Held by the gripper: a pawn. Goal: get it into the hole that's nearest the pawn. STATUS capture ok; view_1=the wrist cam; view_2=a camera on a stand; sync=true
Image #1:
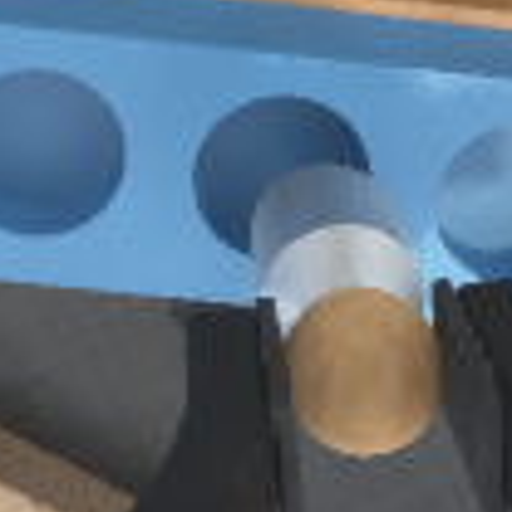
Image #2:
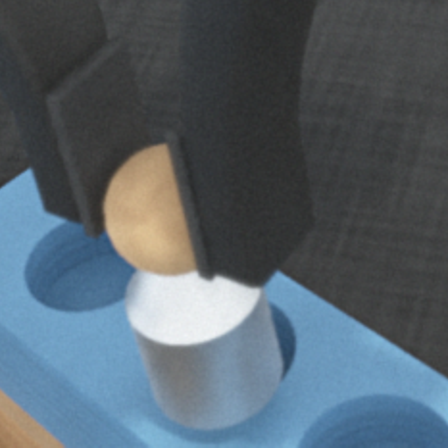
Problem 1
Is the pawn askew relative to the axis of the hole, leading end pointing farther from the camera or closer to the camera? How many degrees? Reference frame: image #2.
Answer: 1° farther
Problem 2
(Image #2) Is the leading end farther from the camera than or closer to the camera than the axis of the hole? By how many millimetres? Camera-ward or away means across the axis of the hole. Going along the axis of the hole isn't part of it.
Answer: 7.4 mm closer
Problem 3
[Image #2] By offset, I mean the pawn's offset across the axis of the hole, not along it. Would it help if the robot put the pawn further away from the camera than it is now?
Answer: Yes
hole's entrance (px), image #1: (281, 179)
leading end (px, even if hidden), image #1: (324, 231)
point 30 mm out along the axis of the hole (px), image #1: (305, 288)
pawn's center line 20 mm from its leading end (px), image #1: (345, 309)
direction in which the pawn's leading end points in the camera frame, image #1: [-0.03, -0.24, 0.97]
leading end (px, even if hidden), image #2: (218, 376)
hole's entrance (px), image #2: (220, 351)
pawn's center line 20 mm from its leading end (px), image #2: (189, 278)
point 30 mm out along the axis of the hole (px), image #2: (180, 201)
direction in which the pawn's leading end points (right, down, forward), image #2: [0.16, 0.81, 0.57]
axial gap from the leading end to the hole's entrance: 3.4 mm
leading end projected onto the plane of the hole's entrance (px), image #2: (222, 392)
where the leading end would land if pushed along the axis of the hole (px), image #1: (321, 220)
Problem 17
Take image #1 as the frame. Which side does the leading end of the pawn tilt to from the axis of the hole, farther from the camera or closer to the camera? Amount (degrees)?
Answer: 1° closer
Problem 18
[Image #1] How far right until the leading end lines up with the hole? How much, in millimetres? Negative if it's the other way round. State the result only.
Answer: -3.6
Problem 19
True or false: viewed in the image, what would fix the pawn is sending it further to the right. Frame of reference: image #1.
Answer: False
